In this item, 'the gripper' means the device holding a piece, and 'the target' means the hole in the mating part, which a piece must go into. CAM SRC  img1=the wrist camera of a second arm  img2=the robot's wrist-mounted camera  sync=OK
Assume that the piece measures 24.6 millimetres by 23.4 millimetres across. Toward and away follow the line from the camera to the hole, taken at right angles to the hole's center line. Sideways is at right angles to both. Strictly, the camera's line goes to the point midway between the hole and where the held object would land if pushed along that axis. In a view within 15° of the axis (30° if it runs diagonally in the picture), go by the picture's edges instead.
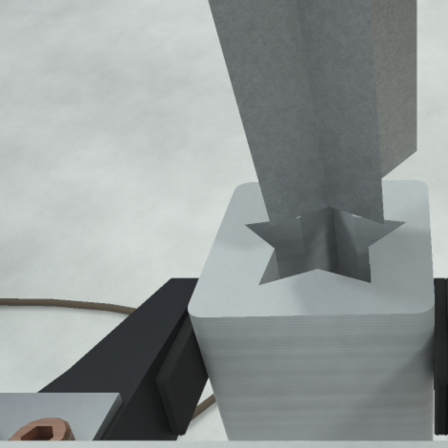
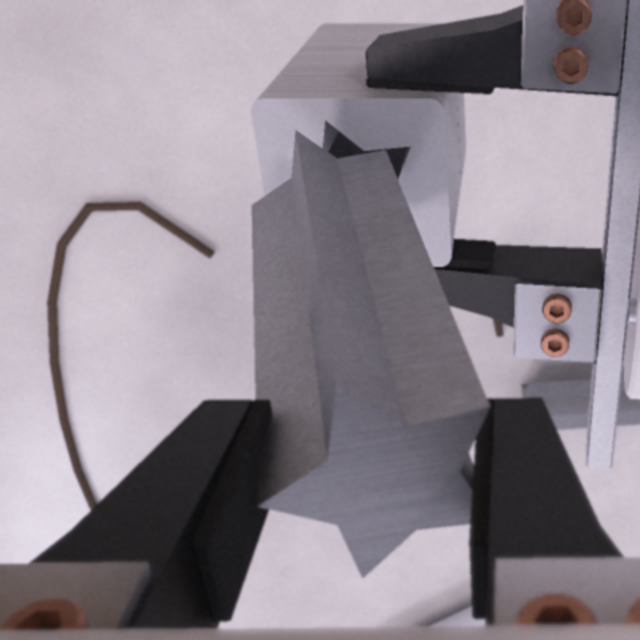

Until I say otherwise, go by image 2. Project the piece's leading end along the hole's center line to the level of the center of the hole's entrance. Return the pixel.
[338, 176]

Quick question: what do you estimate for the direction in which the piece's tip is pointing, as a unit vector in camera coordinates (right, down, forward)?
[-0.27, -0.51, 0.82]

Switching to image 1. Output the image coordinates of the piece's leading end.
[332, 170]

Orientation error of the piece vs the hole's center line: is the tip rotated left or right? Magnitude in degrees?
right, 2°

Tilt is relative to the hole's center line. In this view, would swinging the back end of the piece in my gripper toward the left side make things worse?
Yes

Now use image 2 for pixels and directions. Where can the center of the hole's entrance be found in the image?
[355, 187]

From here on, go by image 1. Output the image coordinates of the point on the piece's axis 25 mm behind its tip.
[309, 11]

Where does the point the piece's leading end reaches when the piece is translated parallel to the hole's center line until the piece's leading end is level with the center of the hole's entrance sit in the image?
[338, 227]

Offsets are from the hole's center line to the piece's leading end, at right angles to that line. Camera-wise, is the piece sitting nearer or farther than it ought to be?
farther

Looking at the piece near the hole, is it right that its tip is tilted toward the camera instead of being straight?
No

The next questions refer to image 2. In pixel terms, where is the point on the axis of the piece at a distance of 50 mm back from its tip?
[359, 341]

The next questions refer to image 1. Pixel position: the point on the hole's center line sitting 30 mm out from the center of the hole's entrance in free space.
[298, 39]

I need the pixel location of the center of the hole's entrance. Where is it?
[323, 238]

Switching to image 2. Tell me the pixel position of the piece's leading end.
[328, 197]

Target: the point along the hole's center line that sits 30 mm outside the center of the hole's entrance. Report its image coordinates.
[326, 259]

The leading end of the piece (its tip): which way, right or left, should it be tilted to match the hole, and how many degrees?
Right, 13°

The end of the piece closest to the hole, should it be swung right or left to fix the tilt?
It should be swung right.
